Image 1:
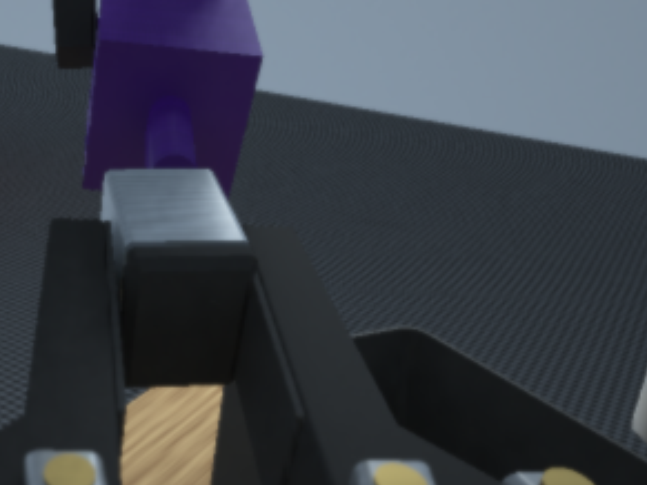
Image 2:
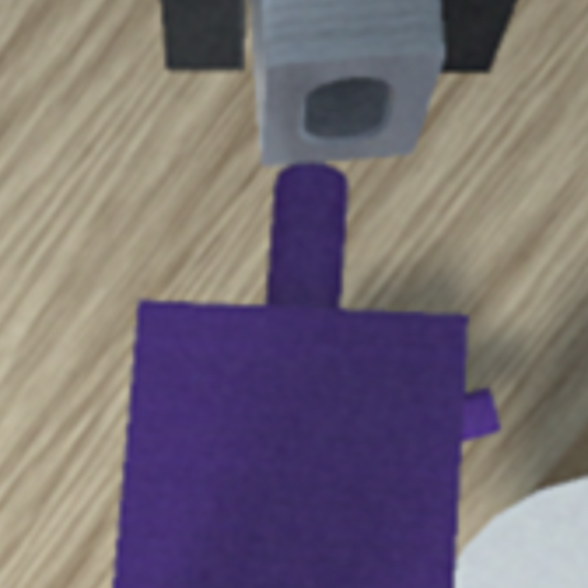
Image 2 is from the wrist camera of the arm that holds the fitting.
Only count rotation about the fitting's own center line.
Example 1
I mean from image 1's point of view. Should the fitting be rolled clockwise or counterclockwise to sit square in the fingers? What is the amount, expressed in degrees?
counterclockwise, 6°
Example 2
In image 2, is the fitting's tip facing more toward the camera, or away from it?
away
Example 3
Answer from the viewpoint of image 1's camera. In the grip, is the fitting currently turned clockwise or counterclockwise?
clockwise
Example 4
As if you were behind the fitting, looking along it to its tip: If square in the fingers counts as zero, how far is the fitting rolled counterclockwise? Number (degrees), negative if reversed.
+6
